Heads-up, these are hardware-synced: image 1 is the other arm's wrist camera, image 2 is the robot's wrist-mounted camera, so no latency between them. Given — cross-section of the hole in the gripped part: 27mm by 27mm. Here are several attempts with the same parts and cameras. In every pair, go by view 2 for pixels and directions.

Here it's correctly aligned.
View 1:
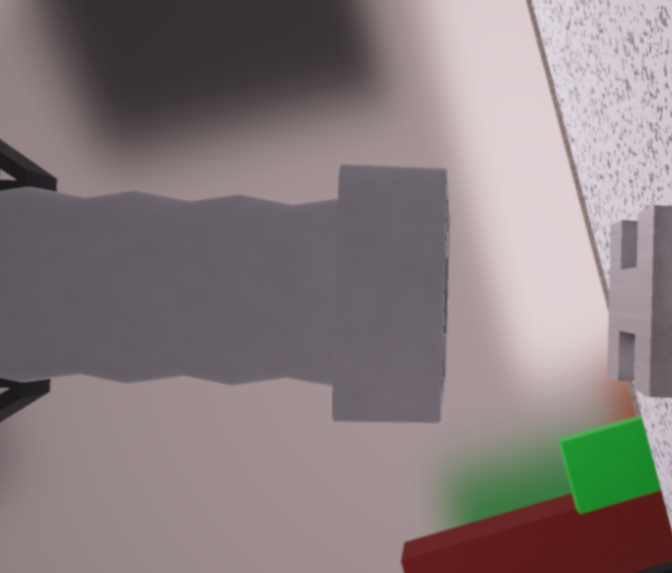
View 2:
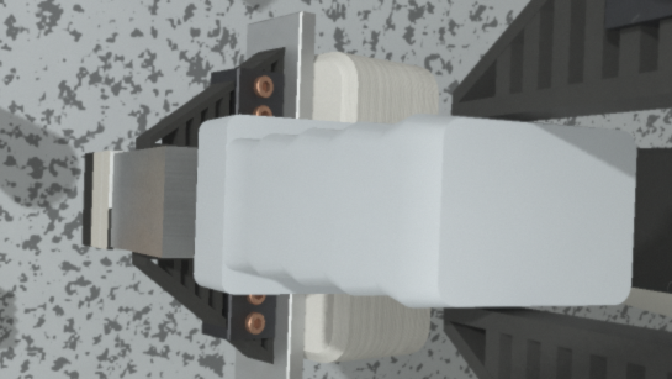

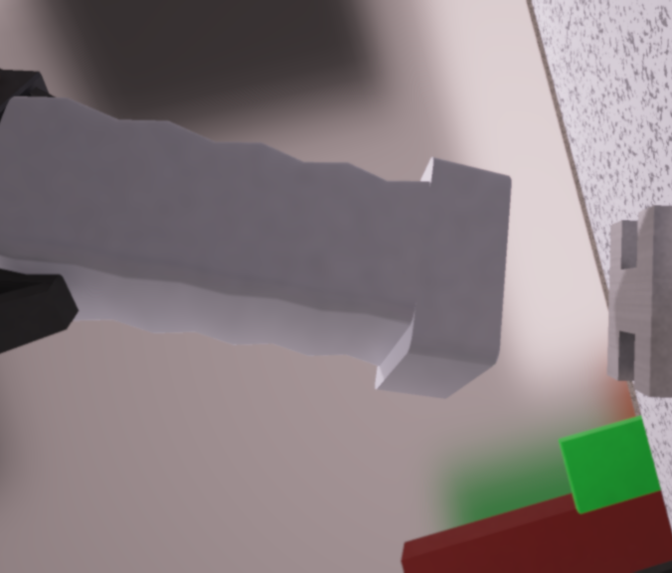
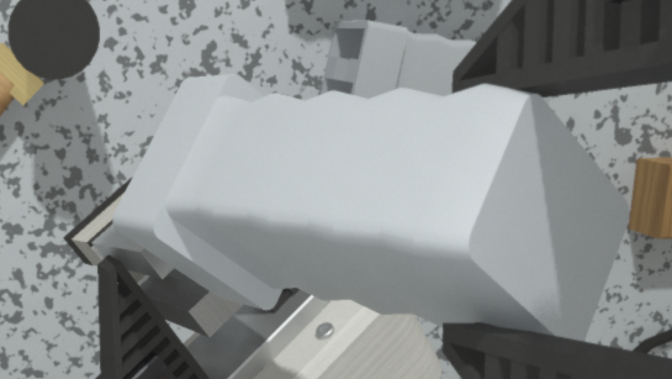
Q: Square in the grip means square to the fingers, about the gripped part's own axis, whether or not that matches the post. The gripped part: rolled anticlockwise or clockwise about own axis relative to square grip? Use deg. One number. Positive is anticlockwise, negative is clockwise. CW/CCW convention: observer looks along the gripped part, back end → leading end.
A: -28
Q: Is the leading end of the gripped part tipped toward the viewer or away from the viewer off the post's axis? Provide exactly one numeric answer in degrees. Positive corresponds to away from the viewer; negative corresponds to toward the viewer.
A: -15
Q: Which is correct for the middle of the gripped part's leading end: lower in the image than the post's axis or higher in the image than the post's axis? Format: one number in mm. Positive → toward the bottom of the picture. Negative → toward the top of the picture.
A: -13.3
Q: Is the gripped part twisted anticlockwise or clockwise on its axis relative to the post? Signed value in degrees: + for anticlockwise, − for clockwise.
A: 20
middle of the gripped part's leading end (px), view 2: (206, 190)
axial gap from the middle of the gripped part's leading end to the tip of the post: 22.0 mm

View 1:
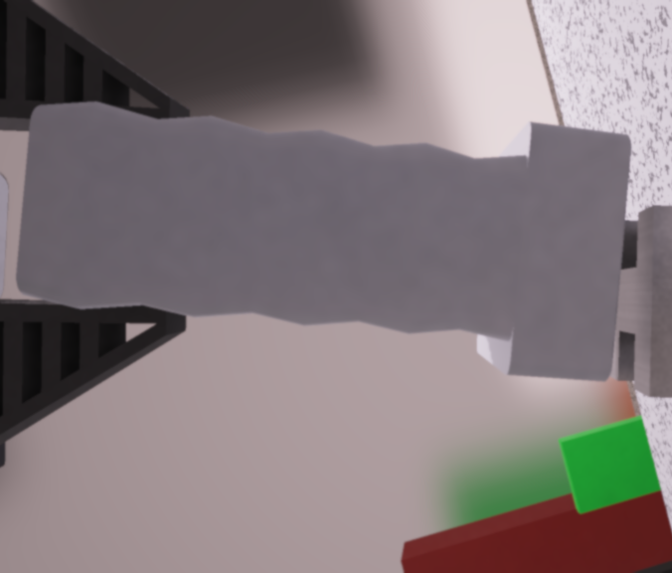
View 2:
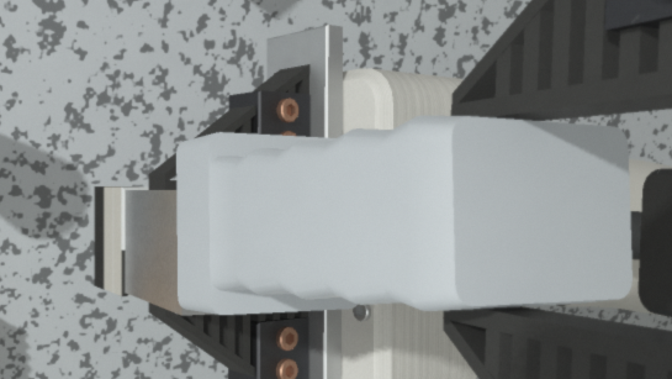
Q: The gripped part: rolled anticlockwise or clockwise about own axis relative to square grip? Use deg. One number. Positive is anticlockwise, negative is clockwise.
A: 1
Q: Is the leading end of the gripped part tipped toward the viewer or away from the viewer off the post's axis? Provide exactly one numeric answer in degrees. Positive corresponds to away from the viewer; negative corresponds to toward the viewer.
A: -5
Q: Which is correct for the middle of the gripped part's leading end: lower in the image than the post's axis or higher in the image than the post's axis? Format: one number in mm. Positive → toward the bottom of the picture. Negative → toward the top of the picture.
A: -5.5
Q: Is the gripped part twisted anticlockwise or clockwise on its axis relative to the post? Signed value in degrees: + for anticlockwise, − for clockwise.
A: -1
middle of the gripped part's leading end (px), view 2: (249, 225)
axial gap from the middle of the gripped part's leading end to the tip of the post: 6.2 mm

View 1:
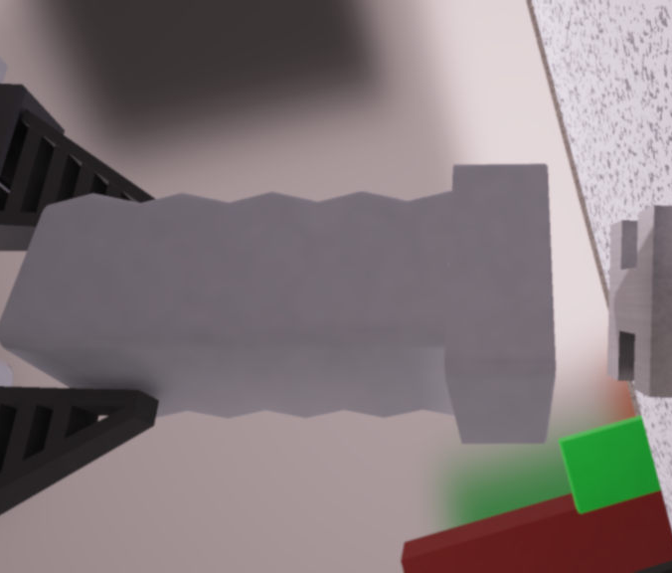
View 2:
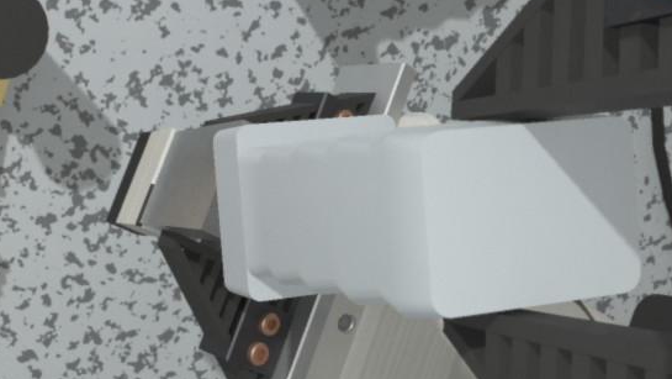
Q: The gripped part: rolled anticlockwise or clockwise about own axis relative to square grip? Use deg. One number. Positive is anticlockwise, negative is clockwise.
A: 7
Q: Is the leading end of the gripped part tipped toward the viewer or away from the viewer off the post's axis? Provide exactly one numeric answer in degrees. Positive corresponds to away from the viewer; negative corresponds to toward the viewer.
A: 5
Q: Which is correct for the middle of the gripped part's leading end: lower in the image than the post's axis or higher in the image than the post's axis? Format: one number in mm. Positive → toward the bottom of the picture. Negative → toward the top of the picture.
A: 1.6
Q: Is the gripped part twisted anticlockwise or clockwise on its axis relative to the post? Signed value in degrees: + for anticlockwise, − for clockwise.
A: 28
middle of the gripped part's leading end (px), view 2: (293, 205)
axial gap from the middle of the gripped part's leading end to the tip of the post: 11.9 mm

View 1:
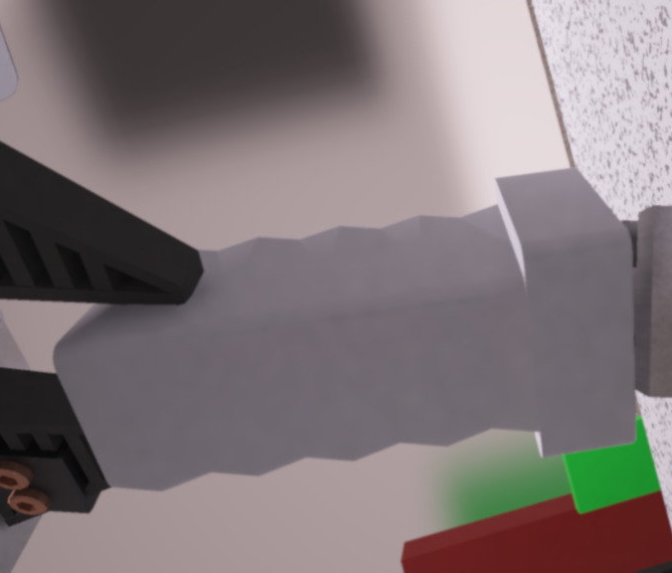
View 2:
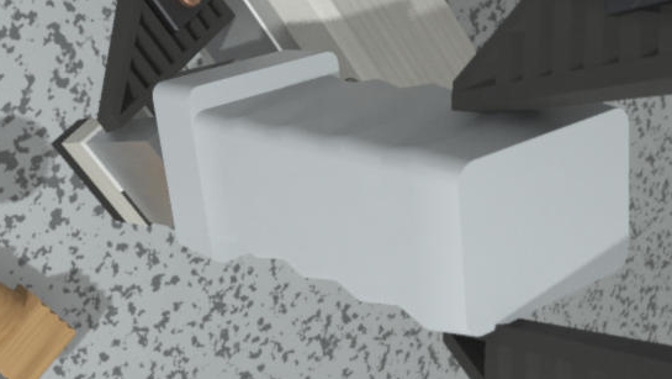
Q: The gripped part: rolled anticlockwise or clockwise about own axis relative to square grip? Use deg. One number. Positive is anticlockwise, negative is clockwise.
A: 18
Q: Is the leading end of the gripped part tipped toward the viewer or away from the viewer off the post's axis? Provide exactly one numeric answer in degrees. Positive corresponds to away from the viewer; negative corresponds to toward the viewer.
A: -6
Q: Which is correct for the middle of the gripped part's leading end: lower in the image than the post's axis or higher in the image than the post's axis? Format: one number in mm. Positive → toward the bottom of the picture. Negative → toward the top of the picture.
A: -0.2
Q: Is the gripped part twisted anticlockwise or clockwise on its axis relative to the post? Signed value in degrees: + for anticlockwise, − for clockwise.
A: -26
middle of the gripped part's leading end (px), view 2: (235, 147)
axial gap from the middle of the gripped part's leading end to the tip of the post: 3.6 mm
